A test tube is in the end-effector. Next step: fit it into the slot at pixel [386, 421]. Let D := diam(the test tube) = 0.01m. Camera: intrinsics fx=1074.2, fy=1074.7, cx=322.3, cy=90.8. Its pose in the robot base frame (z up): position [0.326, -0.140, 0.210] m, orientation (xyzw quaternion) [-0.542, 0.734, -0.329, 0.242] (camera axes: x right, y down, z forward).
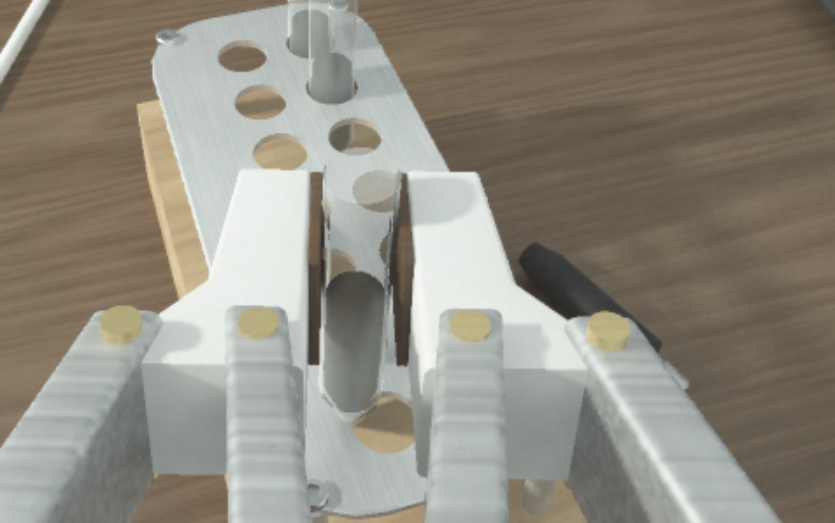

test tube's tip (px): [348, 415]
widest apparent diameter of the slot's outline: 70 px
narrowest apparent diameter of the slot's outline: 61 px
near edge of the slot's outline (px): [385, 453]
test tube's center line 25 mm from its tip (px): [354, 323]

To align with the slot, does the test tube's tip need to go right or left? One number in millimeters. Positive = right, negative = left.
6.1

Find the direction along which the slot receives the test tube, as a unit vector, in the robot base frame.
[0.00, 0.00, -1.00]

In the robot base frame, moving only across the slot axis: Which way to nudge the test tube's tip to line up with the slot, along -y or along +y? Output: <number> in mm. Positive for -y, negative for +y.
5.8

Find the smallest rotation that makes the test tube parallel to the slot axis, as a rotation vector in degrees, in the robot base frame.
[-1, 0, 0]

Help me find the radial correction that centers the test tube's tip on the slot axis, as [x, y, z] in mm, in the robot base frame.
[-1.9, -5.8, 0.0]
